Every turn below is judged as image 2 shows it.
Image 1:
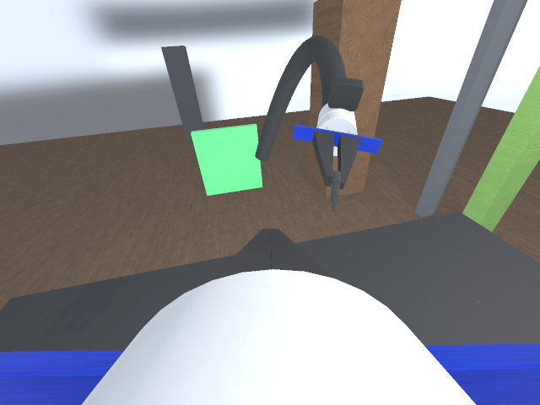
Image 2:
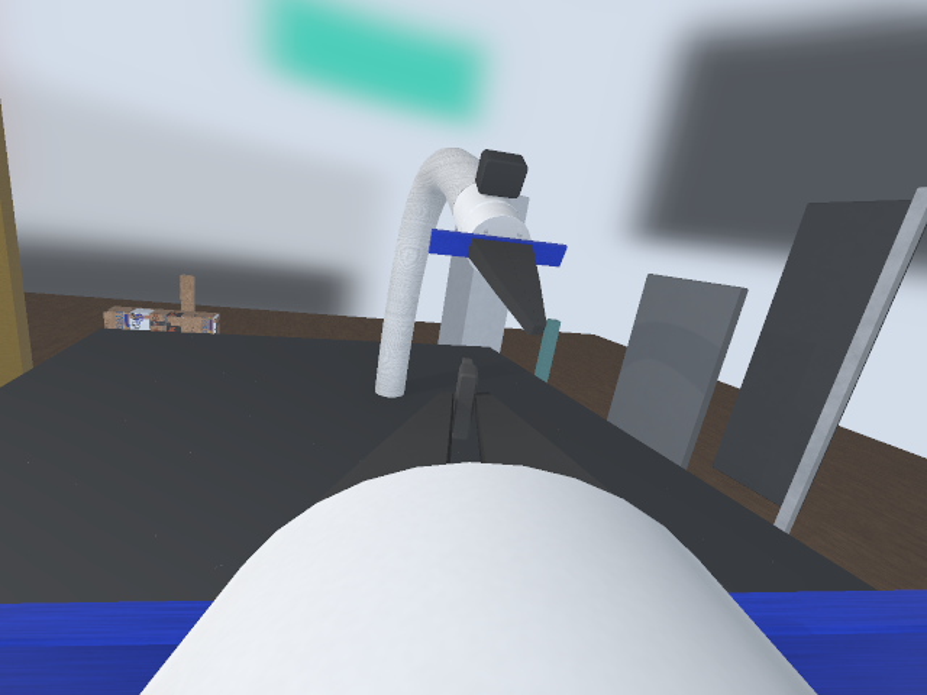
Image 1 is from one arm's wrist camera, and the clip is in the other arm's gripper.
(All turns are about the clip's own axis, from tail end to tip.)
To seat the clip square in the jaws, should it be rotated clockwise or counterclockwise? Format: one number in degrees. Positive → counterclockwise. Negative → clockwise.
9.0

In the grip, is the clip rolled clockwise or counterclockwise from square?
clockwise
